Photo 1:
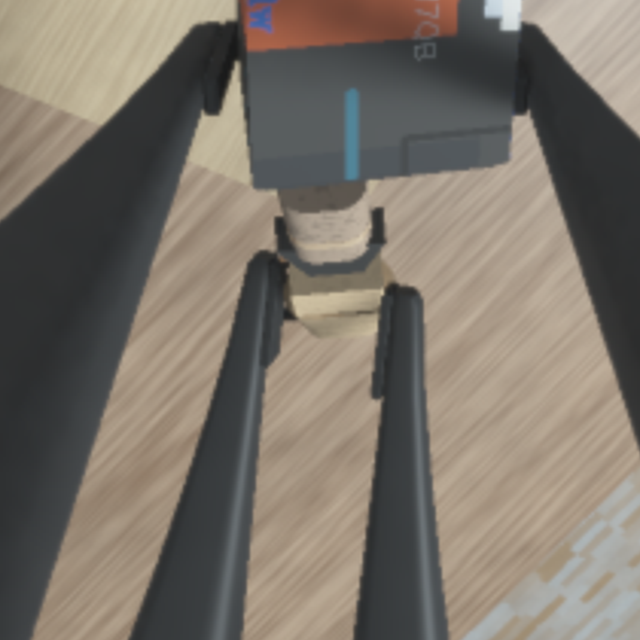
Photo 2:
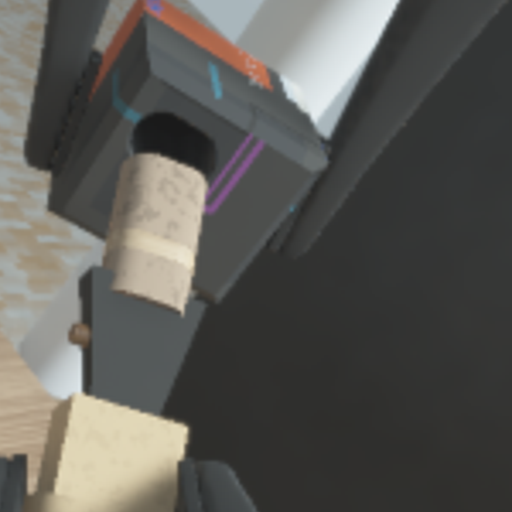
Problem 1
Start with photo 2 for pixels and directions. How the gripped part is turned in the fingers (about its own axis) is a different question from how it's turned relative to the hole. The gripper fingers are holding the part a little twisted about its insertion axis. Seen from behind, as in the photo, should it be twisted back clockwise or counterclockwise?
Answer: Counterclockwise
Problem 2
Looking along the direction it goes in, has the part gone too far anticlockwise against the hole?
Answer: Yes
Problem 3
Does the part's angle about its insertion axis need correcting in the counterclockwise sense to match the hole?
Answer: No.
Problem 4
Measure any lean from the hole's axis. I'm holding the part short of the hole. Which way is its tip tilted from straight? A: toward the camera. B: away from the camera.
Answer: A
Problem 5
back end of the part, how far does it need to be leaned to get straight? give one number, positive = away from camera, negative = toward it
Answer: -31°
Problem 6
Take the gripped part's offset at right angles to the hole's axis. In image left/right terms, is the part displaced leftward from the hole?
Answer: Yes
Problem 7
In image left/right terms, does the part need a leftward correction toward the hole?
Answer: No
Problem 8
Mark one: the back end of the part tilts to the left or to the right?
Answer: left
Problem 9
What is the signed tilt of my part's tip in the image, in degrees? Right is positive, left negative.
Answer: 13°
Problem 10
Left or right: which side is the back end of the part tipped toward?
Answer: Left
